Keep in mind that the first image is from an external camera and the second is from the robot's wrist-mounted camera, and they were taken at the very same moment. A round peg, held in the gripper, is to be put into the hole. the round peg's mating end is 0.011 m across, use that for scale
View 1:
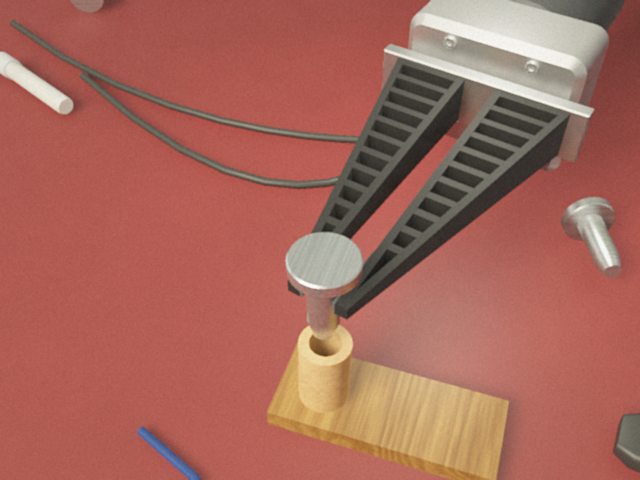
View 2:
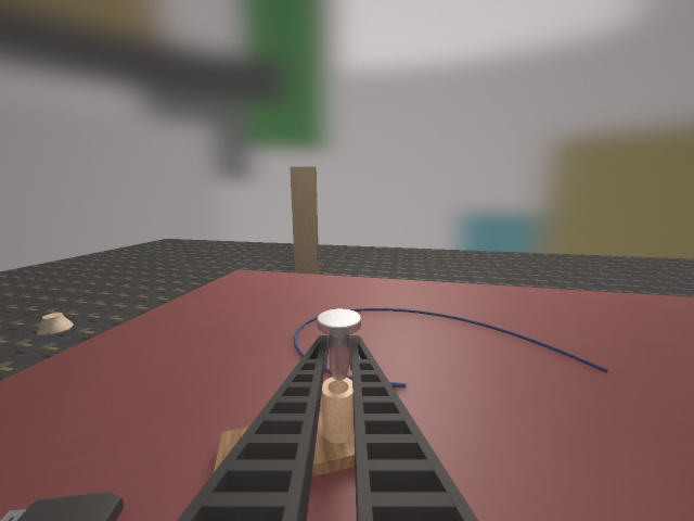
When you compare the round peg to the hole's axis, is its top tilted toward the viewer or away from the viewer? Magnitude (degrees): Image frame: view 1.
1° toward
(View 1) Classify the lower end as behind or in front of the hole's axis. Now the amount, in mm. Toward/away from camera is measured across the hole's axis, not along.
0.3 mm behind
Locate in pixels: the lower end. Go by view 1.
(323, 330)
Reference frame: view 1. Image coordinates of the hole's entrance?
(325, 343)
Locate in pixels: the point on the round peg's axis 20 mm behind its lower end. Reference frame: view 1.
(324, 290)
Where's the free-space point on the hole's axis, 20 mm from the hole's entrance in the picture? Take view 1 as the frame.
(326, 304)
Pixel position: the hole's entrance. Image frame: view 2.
(338, 386)
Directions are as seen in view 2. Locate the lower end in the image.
(339, 376)
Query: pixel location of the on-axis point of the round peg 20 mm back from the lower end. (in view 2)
(339, 342)
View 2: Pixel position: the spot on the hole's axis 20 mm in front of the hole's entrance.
(337, 354)
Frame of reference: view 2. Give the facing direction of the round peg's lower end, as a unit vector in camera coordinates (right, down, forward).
[0.00, 0.98, 0.22]
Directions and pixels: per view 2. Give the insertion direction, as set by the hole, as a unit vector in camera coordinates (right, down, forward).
[0.00, 0.97, 0.24]
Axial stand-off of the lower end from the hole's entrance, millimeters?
6.4 mm
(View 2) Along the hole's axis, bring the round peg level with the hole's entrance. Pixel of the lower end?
(339, 386)
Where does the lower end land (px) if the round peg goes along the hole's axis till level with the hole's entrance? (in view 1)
(323, 342)
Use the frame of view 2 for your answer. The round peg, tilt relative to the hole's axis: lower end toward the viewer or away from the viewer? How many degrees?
1° toward
